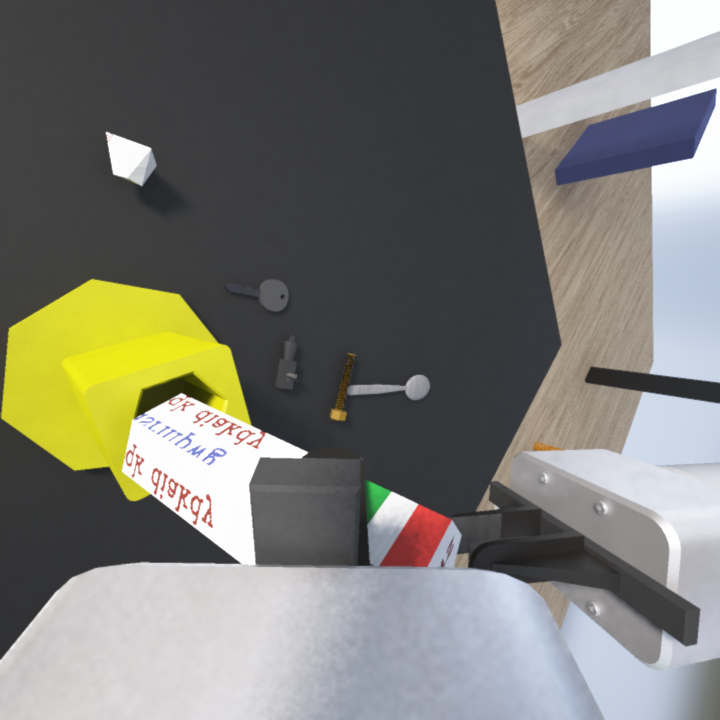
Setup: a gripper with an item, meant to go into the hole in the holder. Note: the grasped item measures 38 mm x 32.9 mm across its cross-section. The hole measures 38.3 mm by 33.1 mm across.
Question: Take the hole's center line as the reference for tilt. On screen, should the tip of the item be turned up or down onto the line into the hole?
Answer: down
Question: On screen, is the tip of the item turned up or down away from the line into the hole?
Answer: up
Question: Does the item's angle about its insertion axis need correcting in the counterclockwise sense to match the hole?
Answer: No.
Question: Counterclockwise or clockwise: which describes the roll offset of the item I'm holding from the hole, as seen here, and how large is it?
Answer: Counterclockwise, 4°.
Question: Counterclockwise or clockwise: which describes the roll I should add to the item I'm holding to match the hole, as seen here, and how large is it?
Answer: Clockwise, 4°.
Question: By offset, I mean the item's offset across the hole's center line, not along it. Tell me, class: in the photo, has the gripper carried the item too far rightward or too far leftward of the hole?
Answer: It has carried it too far leftward.
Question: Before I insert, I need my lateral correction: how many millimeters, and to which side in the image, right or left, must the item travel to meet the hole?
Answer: 6.2 mm, right
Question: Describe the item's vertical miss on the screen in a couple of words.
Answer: Too far down
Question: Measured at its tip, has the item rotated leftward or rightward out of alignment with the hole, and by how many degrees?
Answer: Leftward, 13°
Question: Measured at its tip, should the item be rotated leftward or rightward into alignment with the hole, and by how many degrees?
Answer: Rightward, 13°
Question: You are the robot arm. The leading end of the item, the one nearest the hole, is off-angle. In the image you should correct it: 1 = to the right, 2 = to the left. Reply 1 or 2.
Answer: 1
